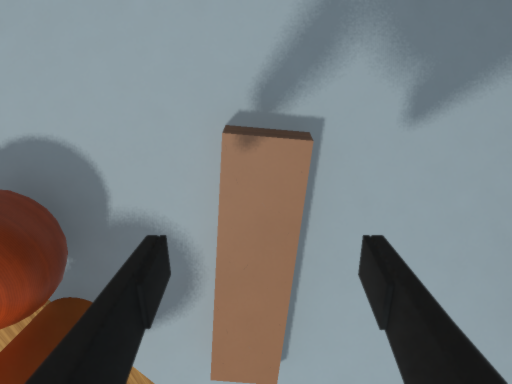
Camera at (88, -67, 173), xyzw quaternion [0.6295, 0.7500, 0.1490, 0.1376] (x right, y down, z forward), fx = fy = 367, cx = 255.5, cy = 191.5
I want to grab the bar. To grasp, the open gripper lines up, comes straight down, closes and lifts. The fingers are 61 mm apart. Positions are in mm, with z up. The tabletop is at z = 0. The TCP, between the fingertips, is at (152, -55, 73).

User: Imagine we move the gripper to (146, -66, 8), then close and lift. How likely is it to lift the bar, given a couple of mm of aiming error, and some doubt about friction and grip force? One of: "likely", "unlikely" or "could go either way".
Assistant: could go either way

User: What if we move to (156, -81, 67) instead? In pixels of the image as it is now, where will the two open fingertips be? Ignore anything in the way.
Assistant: (94, 241) and (274, 241)

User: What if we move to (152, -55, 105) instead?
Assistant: (139, 325) and (391, 326)

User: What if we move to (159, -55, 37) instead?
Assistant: (188, 220) and (334, 220)

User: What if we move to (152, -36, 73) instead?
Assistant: (227, 263) and (417, 263)
